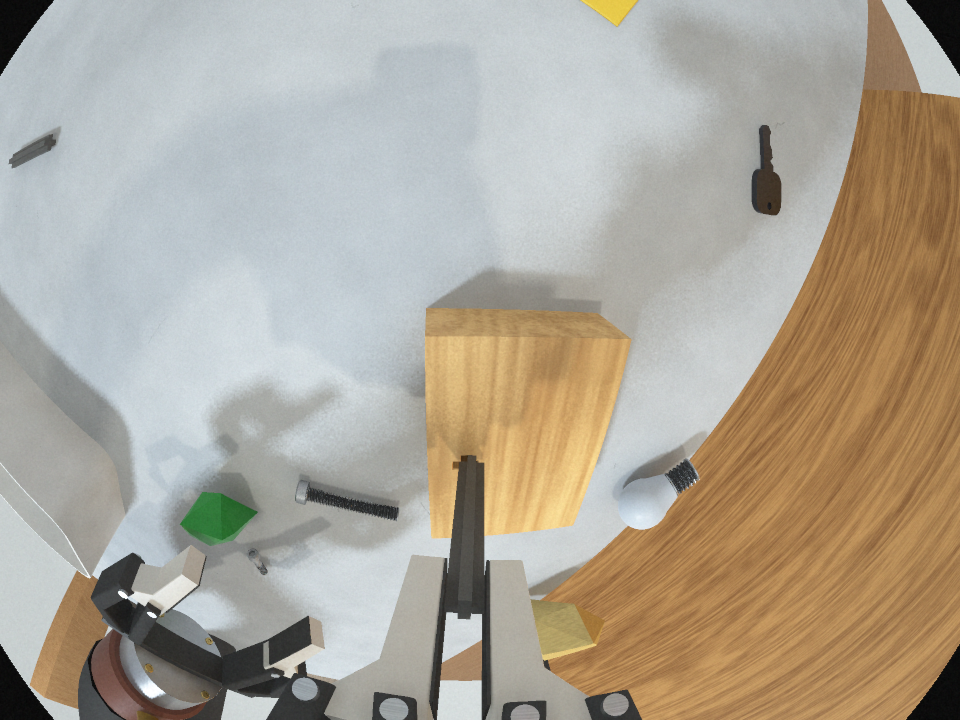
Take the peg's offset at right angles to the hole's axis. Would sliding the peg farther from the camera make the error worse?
No
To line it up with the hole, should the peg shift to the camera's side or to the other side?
the other side
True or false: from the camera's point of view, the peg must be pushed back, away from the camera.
True
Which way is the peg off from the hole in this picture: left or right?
right
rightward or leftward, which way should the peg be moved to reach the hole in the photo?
leftward
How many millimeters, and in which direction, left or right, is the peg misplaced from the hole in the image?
2.1 mm, right
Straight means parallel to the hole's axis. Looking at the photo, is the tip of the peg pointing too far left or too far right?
It's pointing too far right.
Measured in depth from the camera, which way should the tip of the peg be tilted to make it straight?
Toward the camera
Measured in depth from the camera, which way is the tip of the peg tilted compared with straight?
Away from the camera
